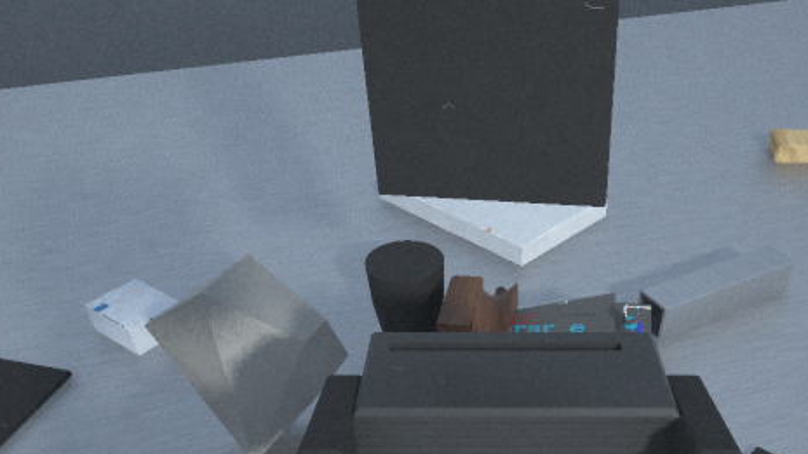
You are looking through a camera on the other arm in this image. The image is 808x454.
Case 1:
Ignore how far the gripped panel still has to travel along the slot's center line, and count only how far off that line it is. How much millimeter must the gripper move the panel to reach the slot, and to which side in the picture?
3.2 mm to the right
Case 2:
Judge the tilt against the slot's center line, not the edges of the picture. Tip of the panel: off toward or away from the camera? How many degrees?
Toward, 2°
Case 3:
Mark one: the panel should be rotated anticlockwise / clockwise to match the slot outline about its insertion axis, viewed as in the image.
anticlockwise
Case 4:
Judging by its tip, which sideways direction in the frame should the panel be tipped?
Left
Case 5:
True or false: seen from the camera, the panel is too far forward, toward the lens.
False
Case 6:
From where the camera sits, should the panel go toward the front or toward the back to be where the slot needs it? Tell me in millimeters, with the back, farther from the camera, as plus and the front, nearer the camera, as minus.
-14.8 mm
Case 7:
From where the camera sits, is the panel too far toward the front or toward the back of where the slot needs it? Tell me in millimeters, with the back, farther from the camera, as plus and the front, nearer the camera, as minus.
+14.8 mm
